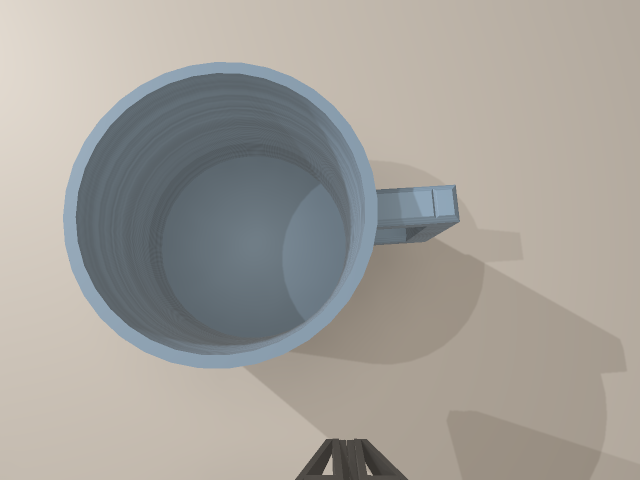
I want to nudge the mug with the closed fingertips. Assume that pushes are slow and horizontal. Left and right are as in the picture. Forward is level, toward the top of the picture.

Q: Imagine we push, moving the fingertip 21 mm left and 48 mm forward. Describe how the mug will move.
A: It slides along with almost no turn.

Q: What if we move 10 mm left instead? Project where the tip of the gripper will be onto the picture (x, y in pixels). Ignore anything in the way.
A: (309, 446)
